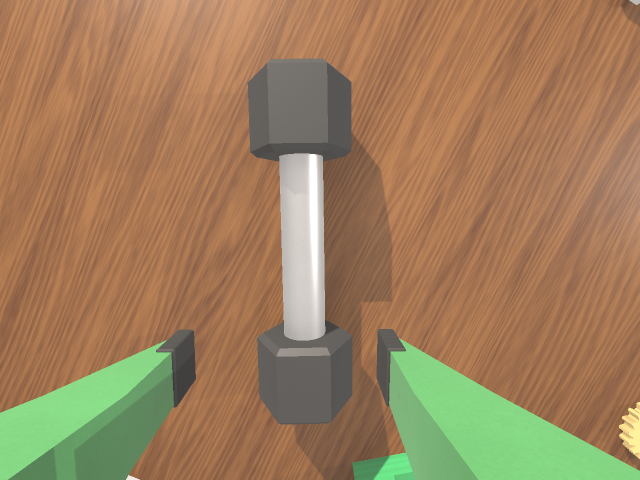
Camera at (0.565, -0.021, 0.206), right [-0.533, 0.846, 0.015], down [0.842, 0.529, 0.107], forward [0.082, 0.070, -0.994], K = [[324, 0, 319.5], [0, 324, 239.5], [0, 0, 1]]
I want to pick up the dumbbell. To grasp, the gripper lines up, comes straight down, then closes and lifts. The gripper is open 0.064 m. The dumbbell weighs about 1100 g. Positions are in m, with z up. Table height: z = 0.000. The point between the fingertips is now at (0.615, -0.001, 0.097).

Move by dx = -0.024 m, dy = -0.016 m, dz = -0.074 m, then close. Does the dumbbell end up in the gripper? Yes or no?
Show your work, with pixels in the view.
Open fingertips: (238, 247) and (351, 247)
Their height above the table: 0.023 m
Way in: clear.
The fingers overlap it by 0.013 m from their tips.
Width at the pads: 0.023 m
Once gripped, the pads press on it head-on.
Weight: about 1100 g
Center of mass: (302, 247), 0.000 m horizontally from the middle of where it's gripped
The pads can hold that.
Answer: Yes

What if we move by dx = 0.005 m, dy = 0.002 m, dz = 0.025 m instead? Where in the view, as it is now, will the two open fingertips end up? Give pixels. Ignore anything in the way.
(159, 413) and (389, 411)

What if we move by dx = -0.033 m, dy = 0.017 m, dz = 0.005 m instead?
(284, 304) and (475, 304)

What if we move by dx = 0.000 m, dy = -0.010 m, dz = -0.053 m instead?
(215, 296) and (340, 296)

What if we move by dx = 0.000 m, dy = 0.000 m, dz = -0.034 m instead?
(222, 320) and (362, 320)

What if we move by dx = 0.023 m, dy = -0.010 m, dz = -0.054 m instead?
(194, 333) and (316, 333)

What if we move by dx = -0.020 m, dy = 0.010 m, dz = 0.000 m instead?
(248, 323) and (431, 322)

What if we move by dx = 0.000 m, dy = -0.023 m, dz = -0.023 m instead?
(168, 301) and (321, 301)
